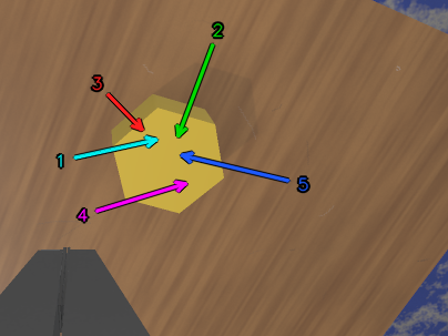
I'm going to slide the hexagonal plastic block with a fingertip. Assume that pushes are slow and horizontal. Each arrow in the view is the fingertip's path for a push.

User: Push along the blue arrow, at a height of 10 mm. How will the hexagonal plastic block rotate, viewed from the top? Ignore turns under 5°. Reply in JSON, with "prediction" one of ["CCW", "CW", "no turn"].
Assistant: {"prediction": "no turn"}
